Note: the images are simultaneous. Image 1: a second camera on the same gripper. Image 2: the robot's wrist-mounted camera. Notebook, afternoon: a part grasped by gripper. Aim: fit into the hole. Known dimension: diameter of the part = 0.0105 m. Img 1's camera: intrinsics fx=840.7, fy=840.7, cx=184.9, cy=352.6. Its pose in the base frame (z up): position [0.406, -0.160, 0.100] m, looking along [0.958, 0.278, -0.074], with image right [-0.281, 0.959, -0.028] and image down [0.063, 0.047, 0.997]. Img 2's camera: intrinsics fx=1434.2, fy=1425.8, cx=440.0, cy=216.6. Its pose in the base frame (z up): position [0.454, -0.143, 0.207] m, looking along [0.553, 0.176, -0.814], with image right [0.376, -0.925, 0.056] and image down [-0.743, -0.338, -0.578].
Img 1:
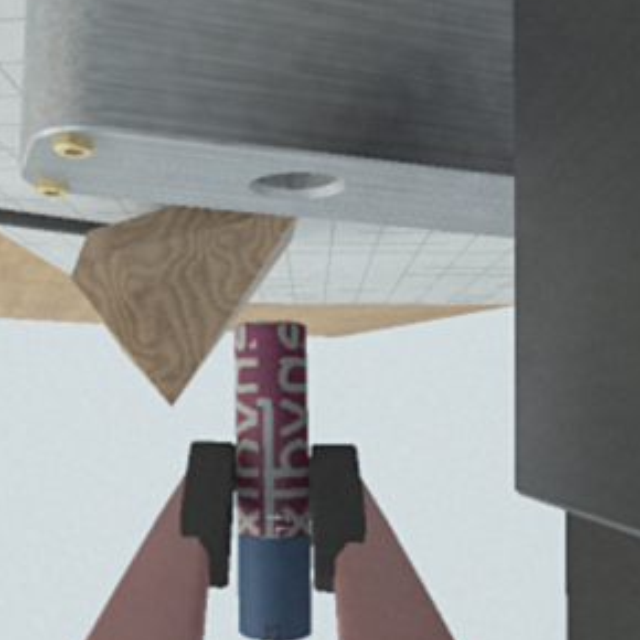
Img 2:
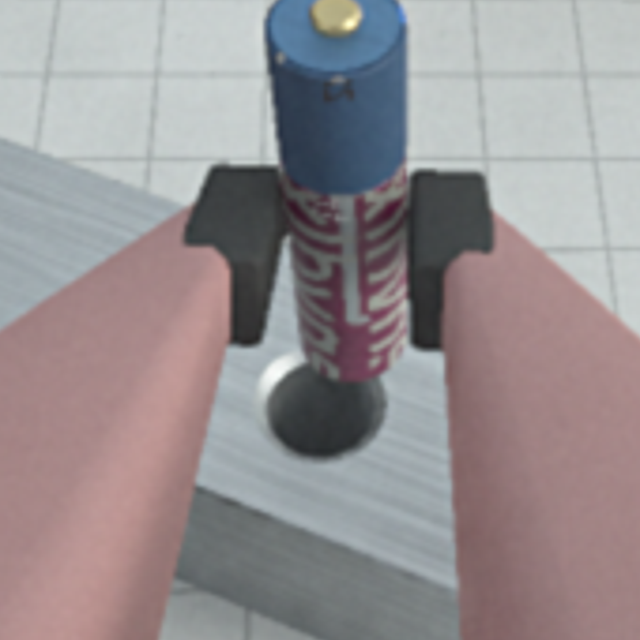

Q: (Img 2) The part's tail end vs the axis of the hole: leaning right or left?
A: left

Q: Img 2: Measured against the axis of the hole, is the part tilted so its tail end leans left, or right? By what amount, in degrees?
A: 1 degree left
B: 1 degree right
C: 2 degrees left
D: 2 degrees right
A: C

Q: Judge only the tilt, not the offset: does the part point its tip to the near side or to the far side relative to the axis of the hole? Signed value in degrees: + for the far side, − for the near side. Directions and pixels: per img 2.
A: -1

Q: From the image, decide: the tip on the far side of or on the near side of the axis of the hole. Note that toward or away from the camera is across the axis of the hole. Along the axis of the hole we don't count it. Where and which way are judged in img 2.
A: near side

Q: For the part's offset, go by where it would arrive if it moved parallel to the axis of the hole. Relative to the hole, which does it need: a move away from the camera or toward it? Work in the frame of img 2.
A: away
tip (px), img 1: (270, 324)
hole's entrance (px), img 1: (297, 186)
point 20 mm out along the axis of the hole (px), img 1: (294, 317)
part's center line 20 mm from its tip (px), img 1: (272, 463)
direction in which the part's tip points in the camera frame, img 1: [-0.01, -1.00, 0.07]
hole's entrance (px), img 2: (320, 403)
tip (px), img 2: (353, 336)
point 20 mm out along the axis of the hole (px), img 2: (318, 309)
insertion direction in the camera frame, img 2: [-0.06, 0.58, 0.81]
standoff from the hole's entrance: 21.5 mm
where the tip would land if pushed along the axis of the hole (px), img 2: (352, 436)
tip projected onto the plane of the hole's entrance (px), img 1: (273, 179)

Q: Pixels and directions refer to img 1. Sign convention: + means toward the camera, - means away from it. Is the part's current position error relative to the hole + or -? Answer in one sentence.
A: The error is +.

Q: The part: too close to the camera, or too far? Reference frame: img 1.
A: Too close
